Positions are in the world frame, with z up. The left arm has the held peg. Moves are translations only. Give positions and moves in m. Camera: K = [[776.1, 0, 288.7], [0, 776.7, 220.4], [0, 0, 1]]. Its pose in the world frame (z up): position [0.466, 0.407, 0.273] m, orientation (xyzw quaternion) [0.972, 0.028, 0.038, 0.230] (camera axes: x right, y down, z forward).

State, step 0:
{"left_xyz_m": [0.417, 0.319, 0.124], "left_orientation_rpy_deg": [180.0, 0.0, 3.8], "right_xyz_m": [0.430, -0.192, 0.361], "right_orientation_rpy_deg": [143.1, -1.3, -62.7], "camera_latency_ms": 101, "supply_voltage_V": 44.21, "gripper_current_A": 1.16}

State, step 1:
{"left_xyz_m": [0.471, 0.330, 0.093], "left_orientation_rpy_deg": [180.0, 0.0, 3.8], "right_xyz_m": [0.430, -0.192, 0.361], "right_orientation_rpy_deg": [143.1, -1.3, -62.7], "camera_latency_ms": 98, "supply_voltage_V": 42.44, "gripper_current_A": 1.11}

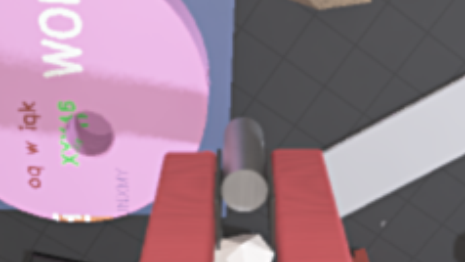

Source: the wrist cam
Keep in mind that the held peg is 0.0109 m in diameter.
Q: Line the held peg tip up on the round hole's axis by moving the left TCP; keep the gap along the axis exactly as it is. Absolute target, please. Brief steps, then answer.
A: Now at [0.471, 0.330, 0.093]
Move by [-0.043, -0.003, 0.000]
x: 0.471 - 0.043 = 0.428
y: 0.330 - 0.003 = 0.327
z: 0.093 + 0.000 = 0.093
Answer: [0.428, 0.327, 0.093]
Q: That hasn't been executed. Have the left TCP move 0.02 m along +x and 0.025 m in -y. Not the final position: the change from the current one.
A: [0.020, -0.025, 0.000]
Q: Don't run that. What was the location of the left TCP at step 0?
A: [0.417, 0.319, 0.124]
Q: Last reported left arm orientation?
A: [180.0, 0.0, 3.8]
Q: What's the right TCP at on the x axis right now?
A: 0.430
